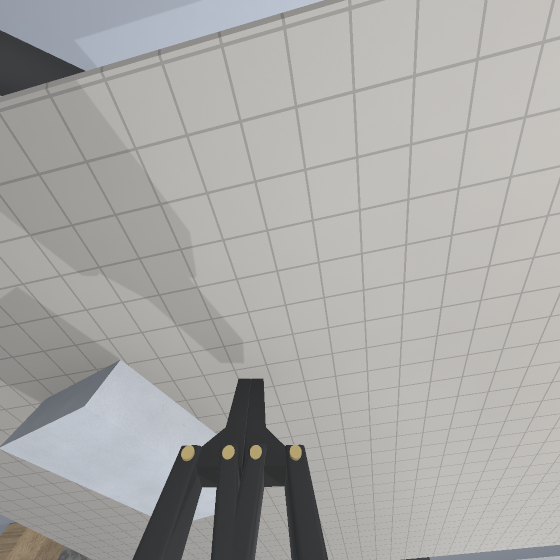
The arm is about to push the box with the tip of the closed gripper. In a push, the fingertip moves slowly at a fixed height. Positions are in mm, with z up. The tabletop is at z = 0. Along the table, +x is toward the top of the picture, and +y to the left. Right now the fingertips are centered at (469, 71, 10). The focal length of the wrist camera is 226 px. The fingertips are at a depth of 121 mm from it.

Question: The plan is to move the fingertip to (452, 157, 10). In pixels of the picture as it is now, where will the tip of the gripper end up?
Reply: (99, 412)

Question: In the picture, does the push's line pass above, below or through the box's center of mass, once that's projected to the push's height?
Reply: Above it

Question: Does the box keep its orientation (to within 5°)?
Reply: No
